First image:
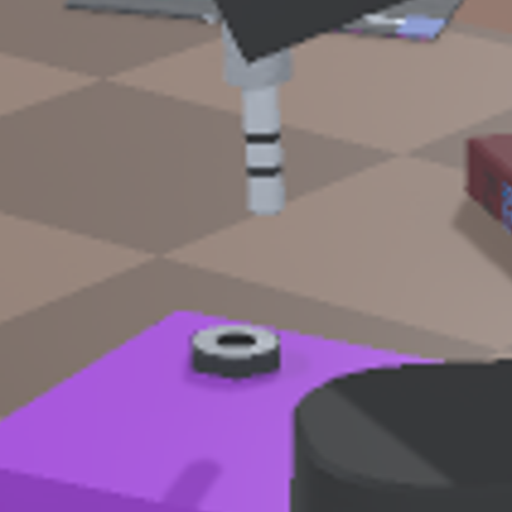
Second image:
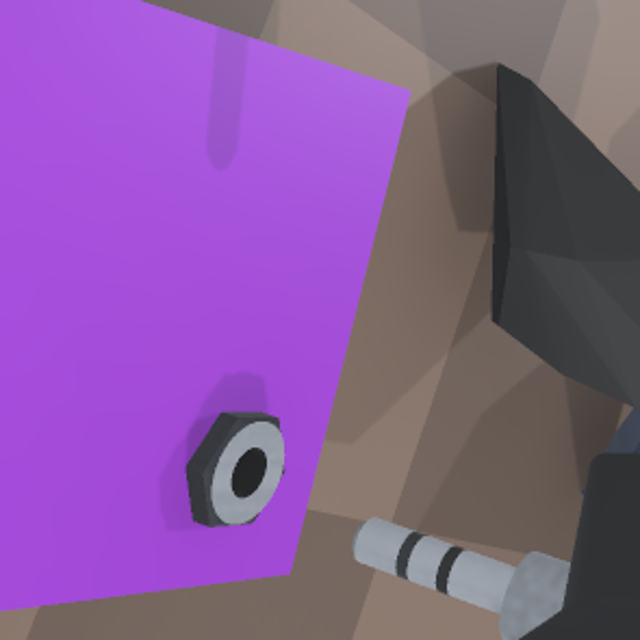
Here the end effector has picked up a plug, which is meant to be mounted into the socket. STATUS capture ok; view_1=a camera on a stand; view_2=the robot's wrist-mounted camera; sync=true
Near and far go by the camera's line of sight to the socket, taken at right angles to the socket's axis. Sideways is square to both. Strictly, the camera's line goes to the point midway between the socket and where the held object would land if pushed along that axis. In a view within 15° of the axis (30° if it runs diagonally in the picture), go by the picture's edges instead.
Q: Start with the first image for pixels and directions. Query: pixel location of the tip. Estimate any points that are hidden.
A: [267, 213]
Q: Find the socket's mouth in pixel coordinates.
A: [235, 340]
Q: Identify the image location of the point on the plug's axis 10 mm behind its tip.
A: [261, 117]
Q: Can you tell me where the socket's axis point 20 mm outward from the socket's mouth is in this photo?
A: [239, 156]
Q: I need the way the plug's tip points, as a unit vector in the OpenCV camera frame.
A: [0.02, 0.98, 0.21]
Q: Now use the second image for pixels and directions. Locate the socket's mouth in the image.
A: [248, 472]
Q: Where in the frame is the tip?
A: [361, 537]
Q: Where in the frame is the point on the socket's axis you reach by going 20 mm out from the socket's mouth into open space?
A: [447, 539]
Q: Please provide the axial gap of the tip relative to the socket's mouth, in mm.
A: 14.0
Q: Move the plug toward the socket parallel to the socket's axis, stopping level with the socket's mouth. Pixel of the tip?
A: [223, 489]
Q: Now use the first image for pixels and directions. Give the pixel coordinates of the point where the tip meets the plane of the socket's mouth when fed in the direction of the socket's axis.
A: [264, 341]
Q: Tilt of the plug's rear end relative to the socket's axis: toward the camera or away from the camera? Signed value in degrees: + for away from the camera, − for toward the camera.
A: +5
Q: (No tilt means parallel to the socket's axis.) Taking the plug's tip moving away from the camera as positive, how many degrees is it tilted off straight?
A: -5°
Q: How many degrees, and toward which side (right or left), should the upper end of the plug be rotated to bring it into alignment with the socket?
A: 5° to the right
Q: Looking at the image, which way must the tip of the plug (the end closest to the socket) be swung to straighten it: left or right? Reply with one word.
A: left
